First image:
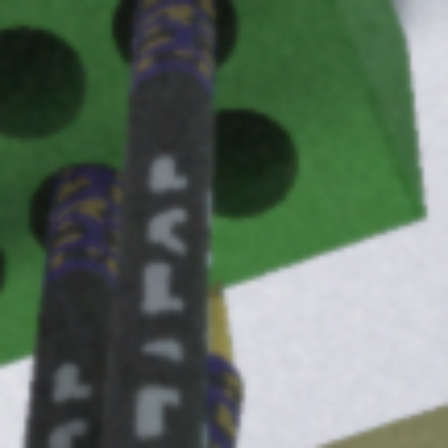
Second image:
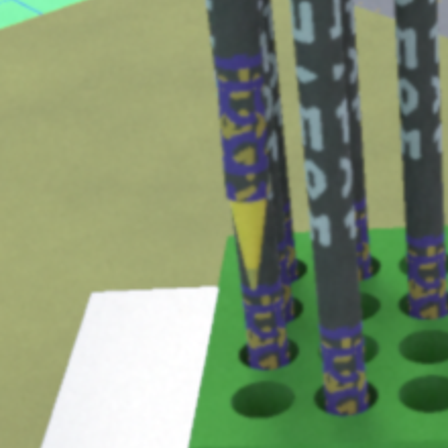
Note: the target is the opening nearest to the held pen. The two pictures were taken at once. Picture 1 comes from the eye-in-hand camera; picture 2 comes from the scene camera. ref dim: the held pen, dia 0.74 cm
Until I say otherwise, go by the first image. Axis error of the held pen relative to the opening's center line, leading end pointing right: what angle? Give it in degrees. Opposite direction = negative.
5
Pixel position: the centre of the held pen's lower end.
[219, 283]
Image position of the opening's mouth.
[236, 164]
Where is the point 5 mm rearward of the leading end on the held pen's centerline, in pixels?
[213, 311]
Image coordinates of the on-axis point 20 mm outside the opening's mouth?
[235, 269]
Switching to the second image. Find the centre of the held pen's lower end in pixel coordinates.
[253, 288]
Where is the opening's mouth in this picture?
[262, 399]
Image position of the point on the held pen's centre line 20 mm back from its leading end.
[246, 180]
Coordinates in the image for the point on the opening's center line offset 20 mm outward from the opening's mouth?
[251, 304]
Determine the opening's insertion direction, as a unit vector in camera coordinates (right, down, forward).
[0.09, 0.83, 0.55]
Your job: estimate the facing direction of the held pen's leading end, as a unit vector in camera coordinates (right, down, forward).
[0.05, 0.87, 0.49]
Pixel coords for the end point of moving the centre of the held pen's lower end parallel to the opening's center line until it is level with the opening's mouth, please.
[266, 395]
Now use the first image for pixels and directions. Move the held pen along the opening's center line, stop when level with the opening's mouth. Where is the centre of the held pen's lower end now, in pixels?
[221, 163]
